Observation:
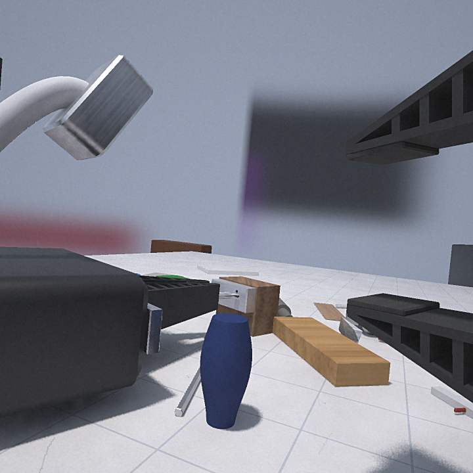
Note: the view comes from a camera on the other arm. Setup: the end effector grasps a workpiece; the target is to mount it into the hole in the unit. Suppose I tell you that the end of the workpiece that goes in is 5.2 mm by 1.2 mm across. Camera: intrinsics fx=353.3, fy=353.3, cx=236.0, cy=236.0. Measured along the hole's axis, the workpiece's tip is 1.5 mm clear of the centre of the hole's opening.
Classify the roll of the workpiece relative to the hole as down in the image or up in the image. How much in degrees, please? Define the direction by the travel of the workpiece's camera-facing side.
Unclear from this view: somewhere between 11° up and 38° down. A closer look or another angle would help.

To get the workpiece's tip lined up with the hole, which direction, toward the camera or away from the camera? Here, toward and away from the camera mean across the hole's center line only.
Away

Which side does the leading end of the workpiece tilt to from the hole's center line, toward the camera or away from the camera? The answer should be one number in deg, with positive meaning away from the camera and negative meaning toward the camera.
0
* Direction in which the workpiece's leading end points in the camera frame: [0.74, 0.08, 0.67]
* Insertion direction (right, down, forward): [0.74, 0.05, 0.67]
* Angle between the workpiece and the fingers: 1°
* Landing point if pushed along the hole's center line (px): [238, 294]
